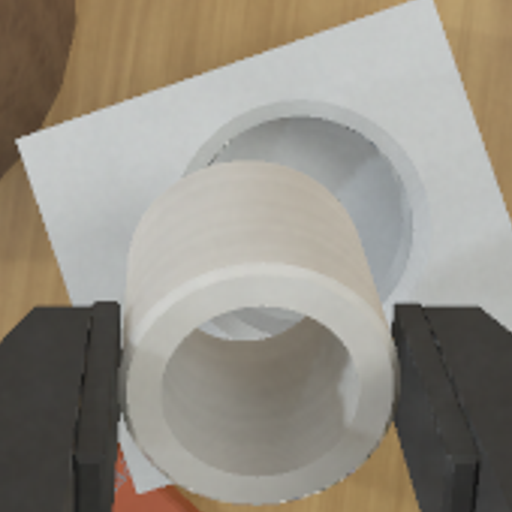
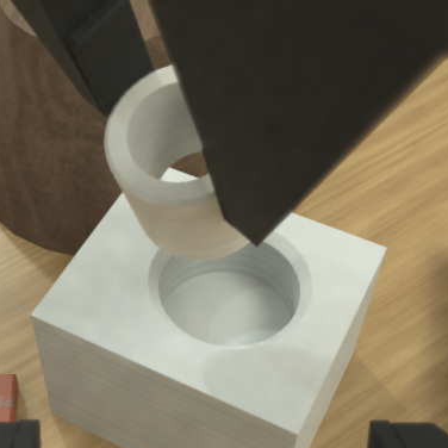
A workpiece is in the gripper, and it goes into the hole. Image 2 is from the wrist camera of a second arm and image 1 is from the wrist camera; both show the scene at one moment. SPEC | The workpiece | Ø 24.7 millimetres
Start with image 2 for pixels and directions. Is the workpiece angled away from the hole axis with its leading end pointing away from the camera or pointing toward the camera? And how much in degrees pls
Away, 18.7°

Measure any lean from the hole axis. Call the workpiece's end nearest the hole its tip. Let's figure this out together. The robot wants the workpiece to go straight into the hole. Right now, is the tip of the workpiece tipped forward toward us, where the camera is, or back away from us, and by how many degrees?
Back away from us, 18.7 degrees.

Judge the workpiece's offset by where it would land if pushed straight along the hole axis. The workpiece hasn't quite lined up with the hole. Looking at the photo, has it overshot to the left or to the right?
It has overshot to the left.

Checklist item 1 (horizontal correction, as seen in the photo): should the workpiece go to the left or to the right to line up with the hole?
Right

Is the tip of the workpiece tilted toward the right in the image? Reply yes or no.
yes

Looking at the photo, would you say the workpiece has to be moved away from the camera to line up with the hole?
No

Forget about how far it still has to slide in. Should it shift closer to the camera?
Yes
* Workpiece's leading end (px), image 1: [245, 269]
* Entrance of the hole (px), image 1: [300, 229]
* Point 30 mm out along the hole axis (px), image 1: [303, 260]
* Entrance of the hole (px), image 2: [229, 280]
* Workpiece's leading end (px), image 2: [203, 194]
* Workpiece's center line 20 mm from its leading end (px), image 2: [185, 140]
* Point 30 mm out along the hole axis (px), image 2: [240, 170]
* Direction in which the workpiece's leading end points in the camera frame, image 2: [0.20, 0.33, 0.92]
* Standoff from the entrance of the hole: 21 mm
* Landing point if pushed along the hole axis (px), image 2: [199, 268]
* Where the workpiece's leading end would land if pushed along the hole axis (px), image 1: [251, 246]
